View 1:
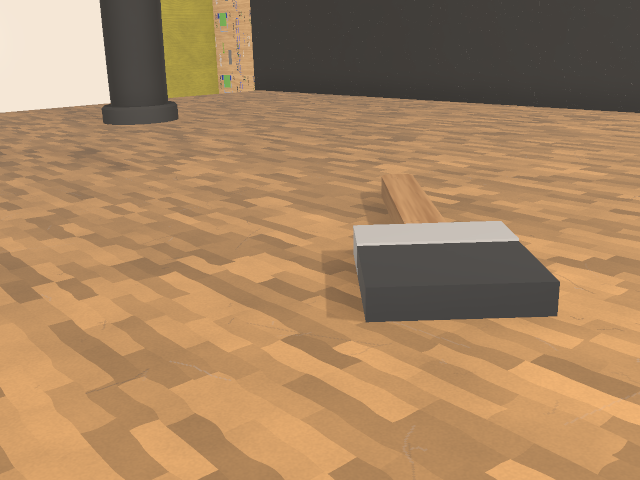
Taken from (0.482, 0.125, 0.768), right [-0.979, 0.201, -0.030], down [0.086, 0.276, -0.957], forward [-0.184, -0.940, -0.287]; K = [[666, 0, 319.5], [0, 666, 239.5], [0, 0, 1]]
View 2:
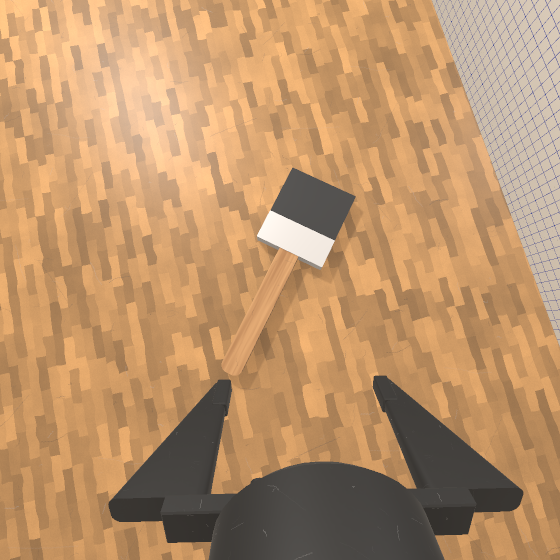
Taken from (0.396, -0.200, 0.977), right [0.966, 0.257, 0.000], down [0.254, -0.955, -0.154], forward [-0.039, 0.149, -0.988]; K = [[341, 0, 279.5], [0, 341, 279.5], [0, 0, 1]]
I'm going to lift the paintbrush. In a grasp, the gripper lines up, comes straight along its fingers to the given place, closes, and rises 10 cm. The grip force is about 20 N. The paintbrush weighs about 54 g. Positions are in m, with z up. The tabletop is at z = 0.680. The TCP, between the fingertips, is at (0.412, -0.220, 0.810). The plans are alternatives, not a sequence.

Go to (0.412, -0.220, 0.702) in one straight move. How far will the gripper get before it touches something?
All the way

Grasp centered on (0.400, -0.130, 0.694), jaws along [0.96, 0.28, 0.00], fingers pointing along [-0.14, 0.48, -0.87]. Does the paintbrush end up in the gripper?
No

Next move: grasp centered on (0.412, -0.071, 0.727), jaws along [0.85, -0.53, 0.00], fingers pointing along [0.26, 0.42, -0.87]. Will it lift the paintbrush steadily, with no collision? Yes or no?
No

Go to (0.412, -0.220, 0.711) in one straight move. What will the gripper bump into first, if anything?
Nothing

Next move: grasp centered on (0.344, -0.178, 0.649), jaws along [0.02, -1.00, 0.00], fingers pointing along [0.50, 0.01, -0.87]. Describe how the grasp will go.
A finger hits the table on the way in.

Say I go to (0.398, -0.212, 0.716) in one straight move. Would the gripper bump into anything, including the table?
No.

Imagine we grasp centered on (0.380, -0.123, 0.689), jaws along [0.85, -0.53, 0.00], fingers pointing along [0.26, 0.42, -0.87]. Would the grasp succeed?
Yes.

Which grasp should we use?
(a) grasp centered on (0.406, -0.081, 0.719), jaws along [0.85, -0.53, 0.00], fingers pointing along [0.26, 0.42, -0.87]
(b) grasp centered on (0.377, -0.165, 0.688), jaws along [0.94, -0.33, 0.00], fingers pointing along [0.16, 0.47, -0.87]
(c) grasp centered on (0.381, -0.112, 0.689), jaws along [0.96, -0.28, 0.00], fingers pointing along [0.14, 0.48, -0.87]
(b)
